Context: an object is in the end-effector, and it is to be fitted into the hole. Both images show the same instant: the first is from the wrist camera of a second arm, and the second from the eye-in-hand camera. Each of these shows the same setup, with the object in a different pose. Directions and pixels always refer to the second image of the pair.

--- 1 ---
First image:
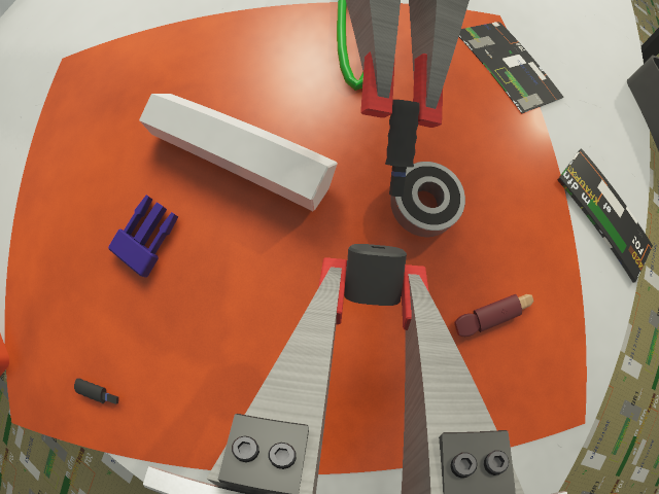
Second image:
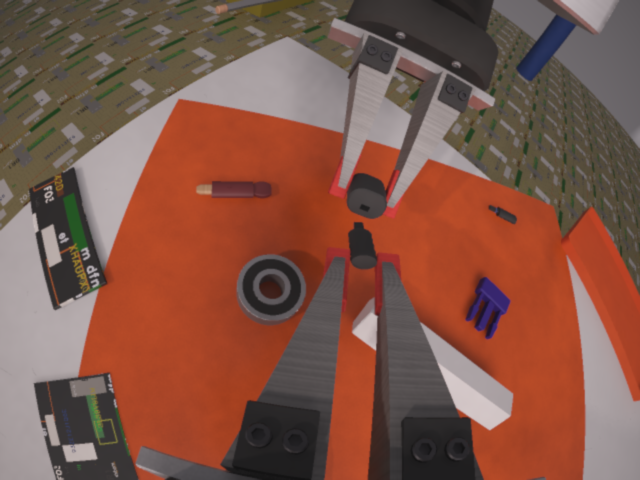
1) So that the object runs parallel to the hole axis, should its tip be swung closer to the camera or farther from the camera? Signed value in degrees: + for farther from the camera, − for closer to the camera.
-9.4

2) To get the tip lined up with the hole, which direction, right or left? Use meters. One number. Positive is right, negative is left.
0.0034

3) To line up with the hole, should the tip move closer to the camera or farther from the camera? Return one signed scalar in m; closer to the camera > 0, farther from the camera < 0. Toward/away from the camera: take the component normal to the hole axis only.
-0.0033
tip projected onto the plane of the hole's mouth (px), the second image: (358, 202)

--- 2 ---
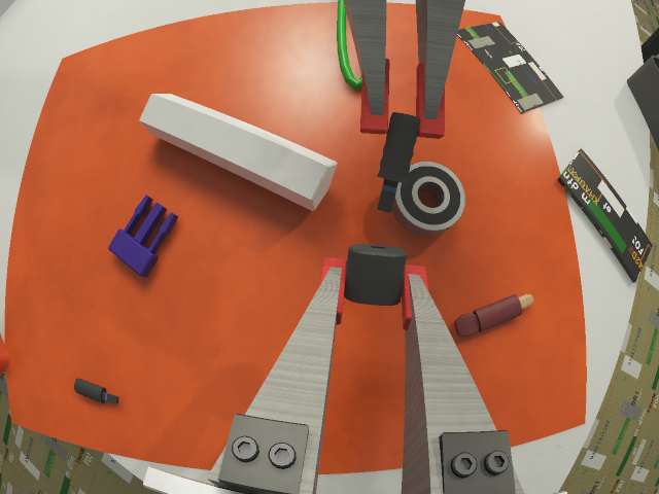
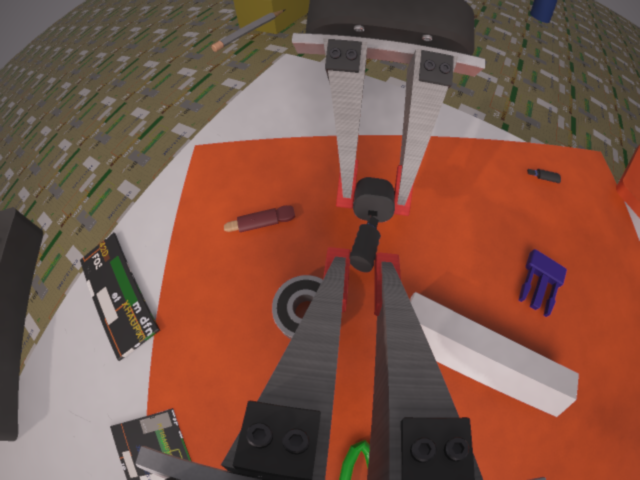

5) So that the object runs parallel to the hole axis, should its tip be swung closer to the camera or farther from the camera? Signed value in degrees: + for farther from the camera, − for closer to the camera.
-5.0

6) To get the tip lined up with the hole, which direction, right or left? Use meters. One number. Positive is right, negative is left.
-0.0004

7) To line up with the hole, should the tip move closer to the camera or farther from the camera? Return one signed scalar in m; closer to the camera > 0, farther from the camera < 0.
-0.0063
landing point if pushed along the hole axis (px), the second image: (374, 202)

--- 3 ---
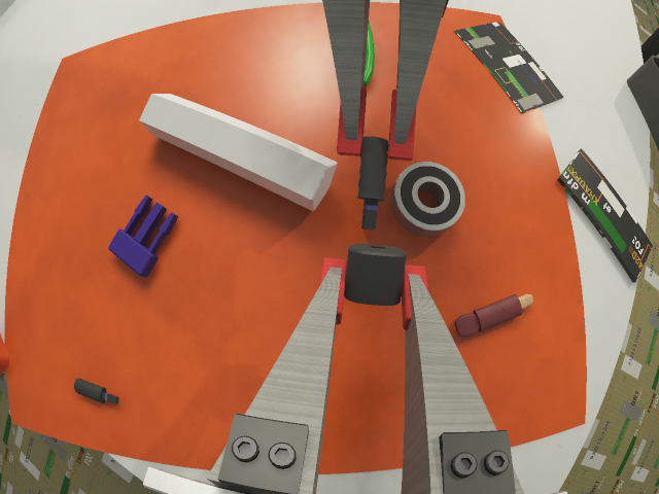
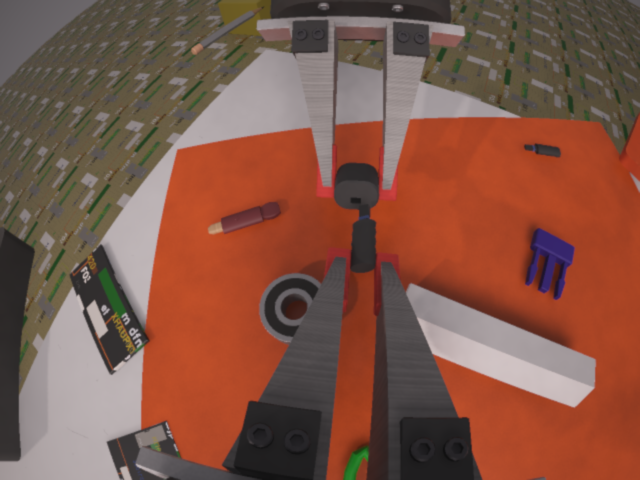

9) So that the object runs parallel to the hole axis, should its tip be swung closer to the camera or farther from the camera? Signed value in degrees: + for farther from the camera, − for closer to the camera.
9.6

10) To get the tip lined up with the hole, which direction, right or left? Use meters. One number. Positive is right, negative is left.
-0.0042

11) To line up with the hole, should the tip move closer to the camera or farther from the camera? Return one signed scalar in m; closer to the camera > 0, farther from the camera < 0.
-0.0011
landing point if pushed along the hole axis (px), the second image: (364, 198)

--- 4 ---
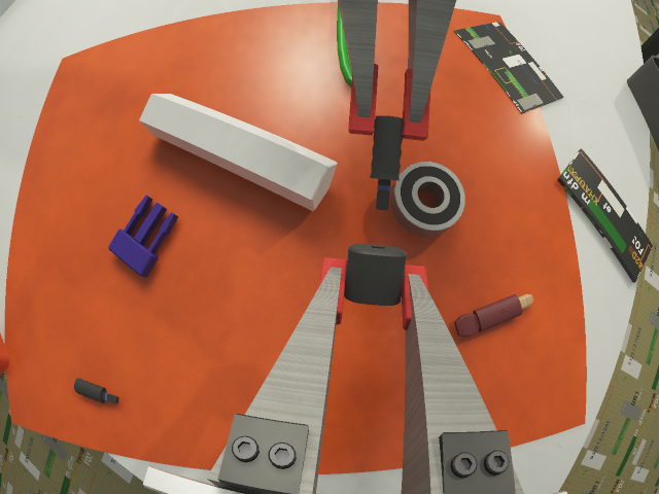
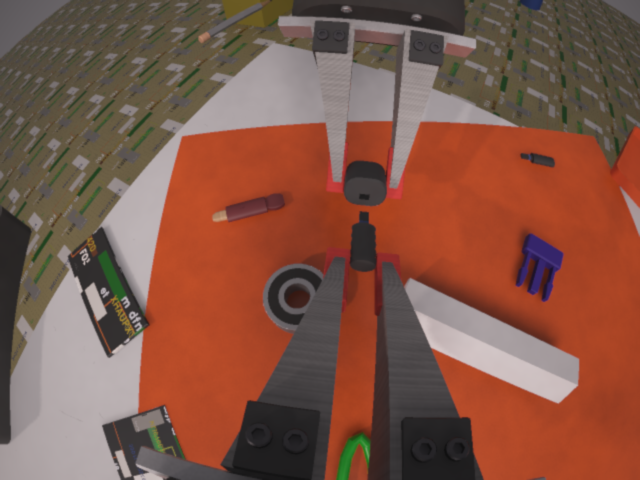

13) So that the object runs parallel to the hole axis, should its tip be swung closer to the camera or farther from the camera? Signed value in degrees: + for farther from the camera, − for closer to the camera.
0.0

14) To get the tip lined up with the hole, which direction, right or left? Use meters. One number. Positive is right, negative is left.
0.0000

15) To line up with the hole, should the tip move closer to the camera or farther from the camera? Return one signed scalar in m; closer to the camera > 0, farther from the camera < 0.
0.0000
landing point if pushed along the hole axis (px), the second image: (364, 196)
